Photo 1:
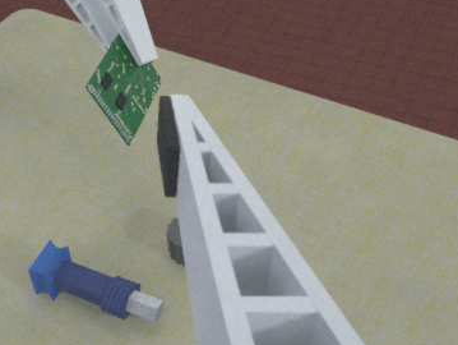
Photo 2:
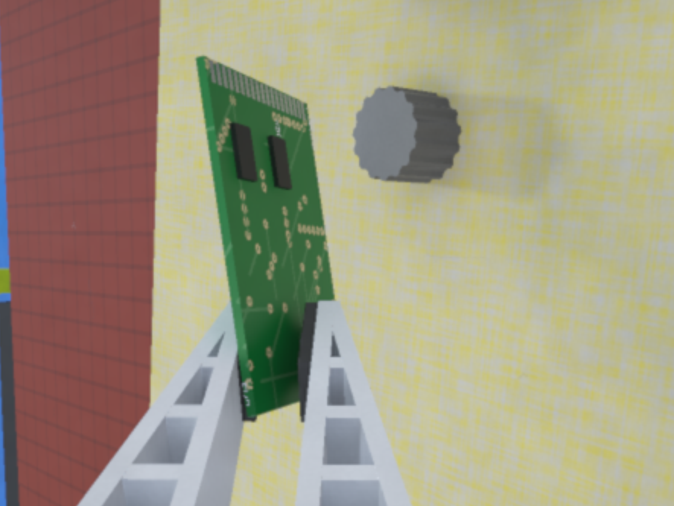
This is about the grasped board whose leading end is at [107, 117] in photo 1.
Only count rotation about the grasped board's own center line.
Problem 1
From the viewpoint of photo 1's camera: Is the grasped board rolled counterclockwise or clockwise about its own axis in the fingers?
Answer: clockwise
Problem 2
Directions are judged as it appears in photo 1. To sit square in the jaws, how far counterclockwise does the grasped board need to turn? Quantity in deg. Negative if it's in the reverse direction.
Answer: 20
